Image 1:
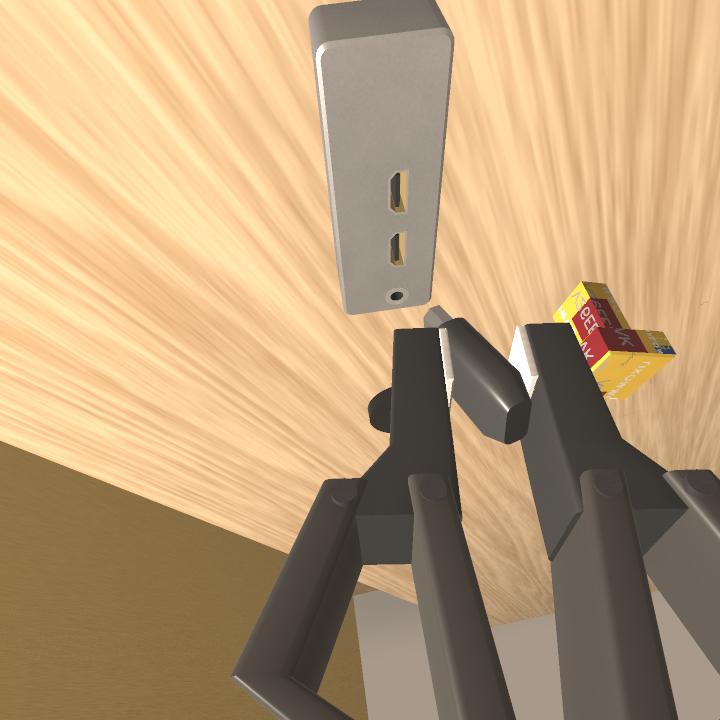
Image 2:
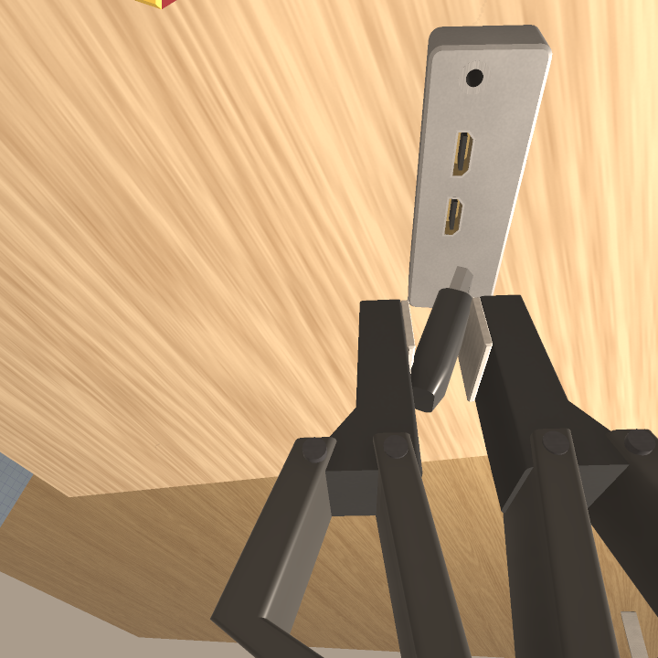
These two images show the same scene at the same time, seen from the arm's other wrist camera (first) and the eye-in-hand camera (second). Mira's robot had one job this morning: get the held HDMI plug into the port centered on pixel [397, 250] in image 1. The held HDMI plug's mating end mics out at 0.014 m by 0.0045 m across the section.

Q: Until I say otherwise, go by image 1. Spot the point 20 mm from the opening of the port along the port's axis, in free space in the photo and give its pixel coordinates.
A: x=409, y=294
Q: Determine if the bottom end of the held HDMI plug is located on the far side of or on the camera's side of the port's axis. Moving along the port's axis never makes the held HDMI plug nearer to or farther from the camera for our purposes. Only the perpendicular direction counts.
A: camera's side
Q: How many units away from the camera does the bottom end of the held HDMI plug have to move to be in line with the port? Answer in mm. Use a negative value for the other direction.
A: 15
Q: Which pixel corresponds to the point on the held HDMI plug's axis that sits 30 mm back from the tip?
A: x=498, y=402
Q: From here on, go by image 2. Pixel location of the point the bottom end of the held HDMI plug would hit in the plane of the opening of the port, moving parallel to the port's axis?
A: x=455, y=197
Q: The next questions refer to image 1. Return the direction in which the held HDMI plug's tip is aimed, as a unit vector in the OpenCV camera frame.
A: [-0.39, -0.58, 0.71]
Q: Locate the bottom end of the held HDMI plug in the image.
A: x=431, y=329
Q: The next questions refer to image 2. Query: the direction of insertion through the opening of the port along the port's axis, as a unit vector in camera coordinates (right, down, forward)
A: [0.14, -0.70, 0.70]
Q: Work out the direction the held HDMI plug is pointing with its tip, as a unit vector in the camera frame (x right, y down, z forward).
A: [0.40, -0.80, 0.45]
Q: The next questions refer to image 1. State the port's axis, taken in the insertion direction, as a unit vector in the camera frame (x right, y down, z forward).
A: [-0.14, -0.81, 0.57]
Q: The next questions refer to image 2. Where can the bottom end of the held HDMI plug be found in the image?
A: x=462, y=283
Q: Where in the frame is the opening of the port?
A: x=463, y=154
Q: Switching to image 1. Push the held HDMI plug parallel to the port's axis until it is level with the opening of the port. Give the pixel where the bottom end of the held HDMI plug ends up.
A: x=398, y=213
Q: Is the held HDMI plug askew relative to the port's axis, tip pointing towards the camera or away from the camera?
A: away
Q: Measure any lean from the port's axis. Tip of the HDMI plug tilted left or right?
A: Left
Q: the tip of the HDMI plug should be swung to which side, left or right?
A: right
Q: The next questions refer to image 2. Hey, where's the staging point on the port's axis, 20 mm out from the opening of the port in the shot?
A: x=466, y=185
